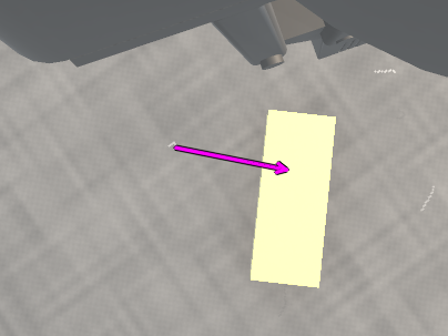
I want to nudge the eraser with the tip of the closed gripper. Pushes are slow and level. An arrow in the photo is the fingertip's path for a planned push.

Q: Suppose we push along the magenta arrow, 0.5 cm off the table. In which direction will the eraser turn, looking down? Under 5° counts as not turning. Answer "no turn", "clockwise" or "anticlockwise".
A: clockwise
